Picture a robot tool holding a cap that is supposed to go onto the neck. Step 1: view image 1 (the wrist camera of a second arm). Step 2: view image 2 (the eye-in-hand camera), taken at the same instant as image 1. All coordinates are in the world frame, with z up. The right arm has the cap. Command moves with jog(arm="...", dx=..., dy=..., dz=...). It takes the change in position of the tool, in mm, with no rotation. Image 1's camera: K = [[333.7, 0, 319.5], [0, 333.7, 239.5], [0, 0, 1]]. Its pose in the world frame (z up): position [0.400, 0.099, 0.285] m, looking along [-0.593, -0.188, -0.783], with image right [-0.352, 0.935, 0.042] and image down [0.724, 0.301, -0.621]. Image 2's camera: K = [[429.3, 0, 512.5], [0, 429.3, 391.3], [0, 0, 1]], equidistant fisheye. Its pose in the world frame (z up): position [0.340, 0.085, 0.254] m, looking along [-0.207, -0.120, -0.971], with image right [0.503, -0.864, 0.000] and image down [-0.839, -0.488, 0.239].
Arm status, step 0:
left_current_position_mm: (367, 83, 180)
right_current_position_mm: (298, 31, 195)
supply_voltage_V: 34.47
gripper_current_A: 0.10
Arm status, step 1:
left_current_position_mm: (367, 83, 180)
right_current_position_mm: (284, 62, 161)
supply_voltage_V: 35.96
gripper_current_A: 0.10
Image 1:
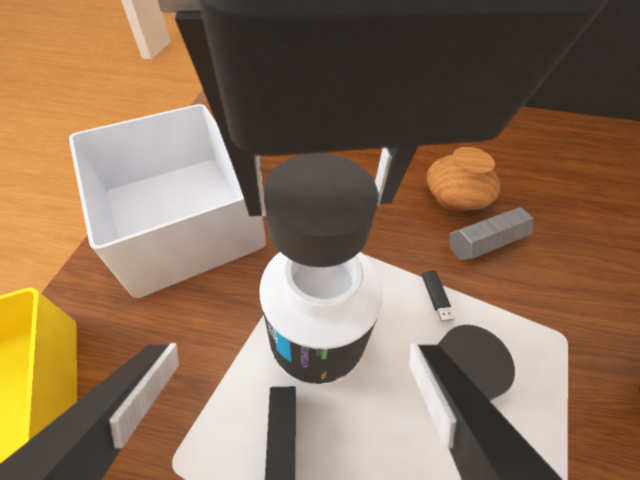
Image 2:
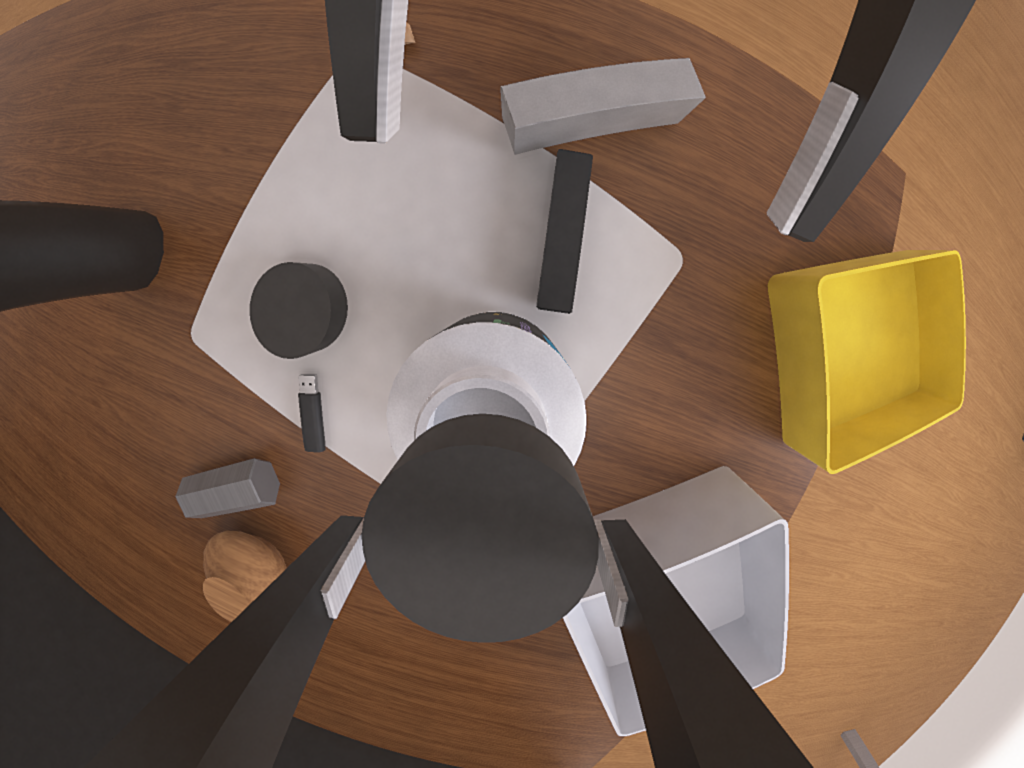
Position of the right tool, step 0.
(298, 31, 195)
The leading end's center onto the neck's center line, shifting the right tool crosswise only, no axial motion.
jog(arm="right", dx=3, dy=6, dz=0)
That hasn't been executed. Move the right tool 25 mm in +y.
jog(arm="right", dx=0, dy=25, dz=0)
